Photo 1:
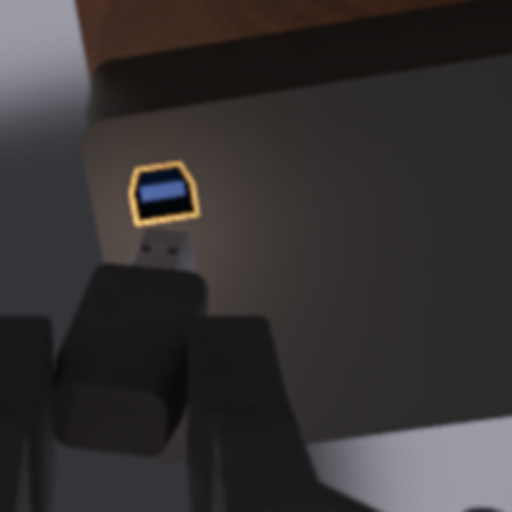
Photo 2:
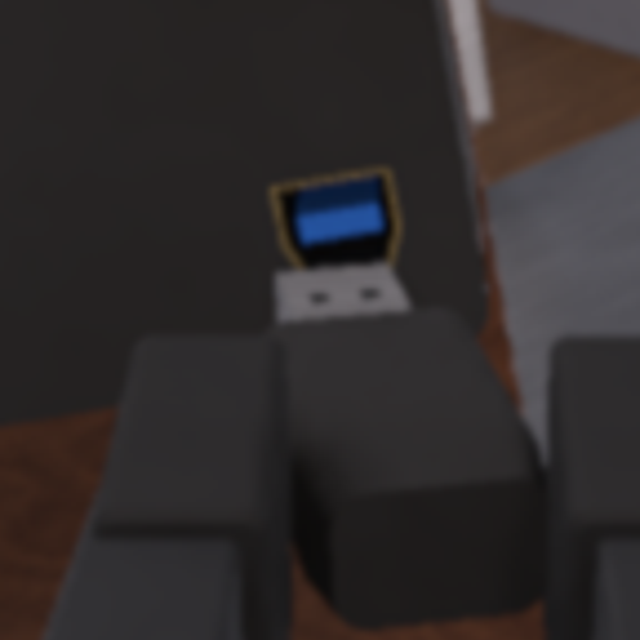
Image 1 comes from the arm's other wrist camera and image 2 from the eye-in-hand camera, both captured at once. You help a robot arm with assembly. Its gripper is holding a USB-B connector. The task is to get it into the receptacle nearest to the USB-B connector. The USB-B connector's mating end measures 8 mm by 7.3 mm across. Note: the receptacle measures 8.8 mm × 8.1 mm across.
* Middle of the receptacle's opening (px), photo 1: (162,193)
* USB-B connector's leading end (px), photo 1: (166,253)
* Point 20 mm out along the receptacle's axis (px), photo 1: (164,249)
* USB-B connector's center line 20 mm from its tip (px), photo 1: (138,333)
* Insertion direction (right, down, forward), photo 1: [0.02, -0.40, 0.92]
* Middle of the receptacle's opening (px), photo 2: (339,227)
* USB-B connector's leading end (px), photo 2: (332,315)
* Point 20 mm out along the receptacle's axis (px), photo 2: (337,345)
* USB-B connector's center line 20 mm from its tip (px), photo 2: (385,430)
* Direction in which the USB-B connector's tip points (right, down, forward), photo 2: [-0.20, -0.31, 0.93]
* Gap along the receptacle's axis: 18.1 mm
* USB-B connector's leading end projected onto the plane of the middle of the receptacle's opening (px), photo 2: (335,211)
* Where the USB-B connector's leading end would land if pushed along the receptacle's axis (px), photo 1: (164,202)
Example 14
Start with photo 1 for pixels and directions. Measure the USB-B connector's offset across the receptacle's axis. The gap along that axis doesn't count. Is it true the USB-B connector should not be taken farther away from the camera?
Yes
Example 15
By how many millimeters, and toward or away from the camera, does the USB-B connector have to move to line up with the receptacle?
1.4 mm toward the camera.
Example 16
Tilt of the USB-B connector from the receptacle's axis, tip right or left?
Right
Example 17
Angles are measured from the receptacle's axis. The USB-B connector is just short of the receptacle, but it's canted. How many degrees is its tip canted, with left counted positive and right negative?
-11°
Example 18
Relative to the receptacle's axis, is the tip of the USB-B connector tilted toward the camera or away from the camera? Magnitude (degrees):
5° toward
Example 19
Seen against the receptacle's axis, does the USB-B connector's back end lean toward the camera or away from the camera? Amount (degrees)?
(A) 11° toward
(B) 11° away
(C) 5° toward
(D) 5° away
D
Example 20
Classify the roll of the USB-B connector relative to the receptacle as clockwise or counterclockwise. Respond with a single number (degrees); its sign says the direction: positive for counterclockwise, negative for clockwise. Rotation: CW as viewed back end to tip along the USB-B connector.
-10
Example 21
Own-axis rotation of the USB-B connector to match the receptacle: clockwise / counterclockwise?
Counterclockwise
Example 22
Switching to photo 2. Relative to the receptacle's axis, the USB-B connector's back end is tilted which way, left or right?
Right
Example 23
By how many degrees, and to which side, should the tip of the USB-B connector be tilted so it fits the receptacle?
10° to the right
